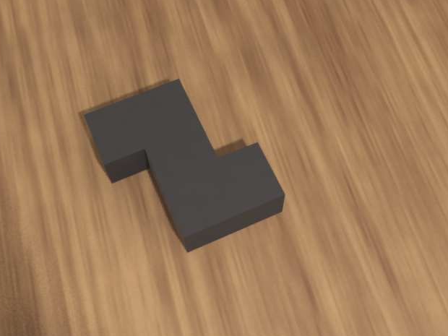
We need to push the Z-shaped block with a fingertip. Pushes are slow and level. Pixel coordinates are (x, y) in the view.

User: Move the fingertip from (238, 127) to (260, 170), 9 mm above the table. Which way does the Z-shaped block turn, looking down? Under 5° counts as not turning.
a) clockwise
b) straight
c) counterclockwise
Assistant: a

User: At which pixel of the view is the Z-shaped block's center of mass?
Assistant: (183, 163)

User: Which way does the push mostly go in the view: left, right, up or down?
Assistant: down
